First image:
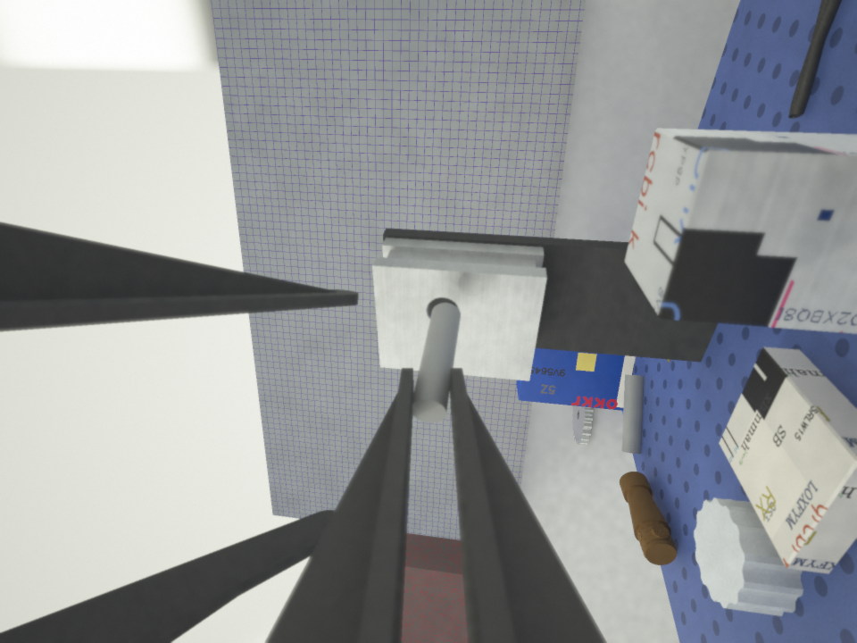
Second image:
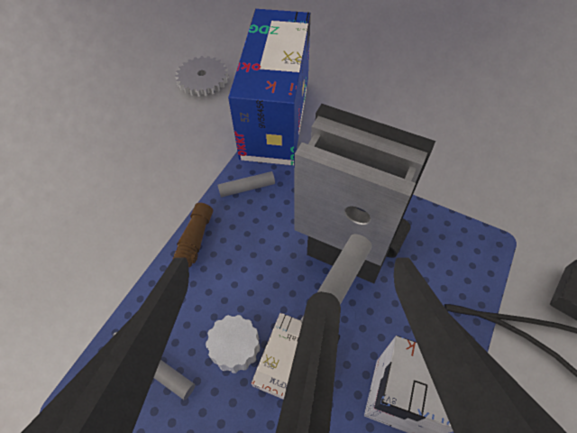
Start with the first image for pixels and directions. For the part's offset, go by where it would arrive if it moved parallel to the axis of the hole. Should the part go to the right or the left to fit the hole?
It should go to the left.
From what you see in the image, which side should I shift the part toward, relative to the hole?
The left
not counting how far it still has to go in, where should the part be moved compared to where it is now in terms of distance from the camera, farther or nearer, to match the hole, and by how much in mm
farther, 7.1 mm
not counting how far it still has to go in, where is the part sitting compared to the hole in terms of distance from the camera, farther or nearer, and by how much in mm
nearer, 7.1 mm
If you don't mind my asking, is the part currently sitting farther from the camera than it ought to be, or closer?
closer
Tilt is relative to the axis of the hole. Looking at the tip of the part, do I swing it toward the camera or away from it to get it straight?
Away
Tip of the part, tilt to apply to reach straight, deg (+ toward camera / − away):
-5°
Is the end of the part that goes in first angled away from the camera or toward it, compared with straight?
toward
